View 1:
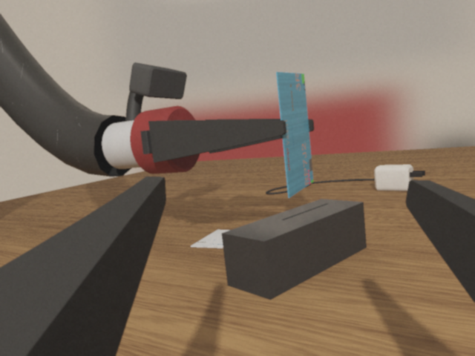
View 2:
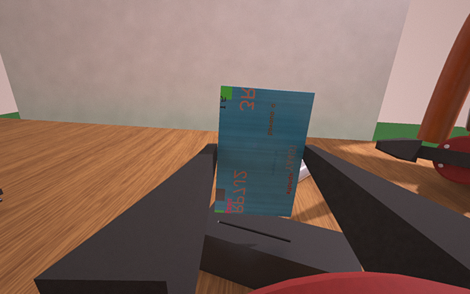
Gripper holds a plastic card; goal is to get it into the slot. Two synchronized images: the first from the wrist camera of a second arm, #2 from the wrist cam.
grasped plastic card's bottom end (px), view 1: (301, 189)
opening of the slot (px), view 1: (306, 211)
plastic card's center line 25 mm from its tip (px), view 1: (298, 156)
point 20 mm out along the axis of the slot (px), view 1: (304, 185)
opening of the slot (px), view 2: (252, 230)
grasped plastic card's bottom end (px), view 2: (252, 214)
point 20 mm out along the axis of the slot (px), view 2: (254, 208)
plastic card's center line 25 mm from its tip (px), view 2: (256, 183)
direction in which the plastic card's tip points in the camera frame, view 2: [-0.07, 0.94, 0.32]
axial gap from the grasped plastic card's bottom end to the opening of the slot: 16.6 mm
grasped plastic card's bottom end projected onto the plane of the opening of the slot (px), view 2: (251, 233)
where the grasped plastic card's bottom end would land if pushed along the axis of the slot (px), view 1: (303, 210)

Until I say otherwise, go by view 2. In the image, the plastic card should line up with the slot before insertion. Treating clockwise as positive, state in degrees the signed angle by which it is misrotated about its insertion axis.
-19°

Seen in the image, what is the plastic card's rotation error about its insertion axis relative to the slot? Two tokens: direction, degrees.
anticlockwise 19

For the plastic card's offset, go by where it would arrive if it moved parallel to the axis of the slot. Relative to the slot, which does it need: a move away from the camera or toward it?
away

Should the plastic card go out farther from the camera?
Yes

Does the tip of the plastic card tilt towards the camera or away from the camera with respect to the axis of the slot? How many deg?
1 degree towards
